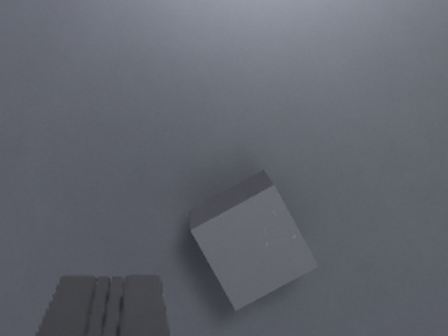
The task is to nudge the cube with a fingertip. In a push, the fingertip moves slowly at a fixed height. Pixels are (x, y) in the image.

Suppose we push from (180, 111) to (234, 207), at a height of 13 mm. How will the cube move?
It slides along with almost no turn.

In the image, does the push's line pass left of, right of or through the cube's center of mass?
Through it

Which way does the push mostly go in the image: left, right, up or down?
down
